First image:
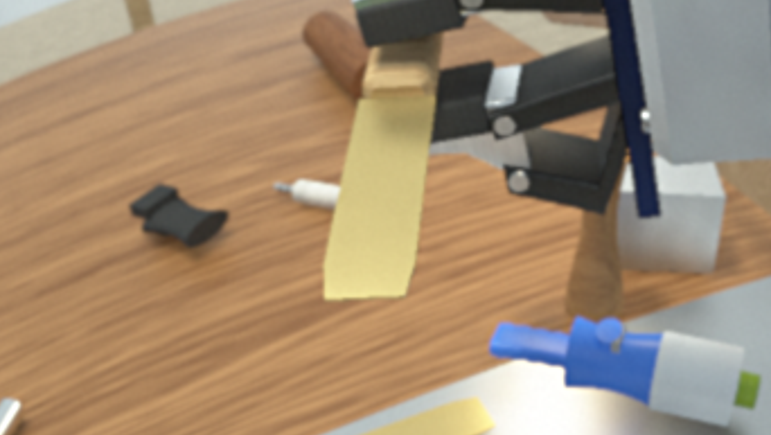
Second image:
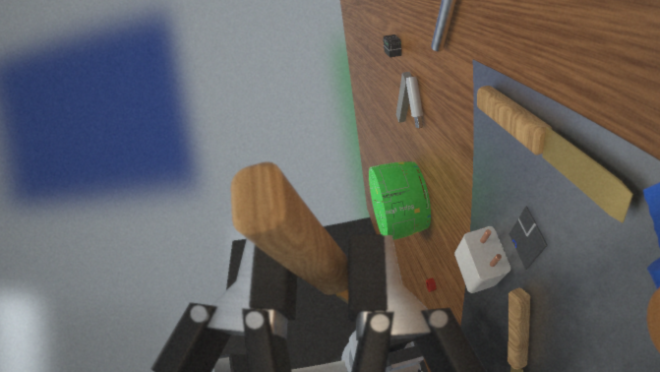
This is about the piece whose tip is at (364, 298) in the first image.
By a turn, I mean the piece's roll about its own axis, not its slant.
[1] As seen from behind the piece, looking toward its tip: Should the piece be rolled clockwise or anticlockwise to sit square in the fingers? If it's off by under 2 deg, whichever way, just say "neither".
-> Clockwise
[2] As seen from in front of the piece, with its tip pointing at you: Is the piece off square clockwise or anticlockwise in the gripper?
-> Clockwise
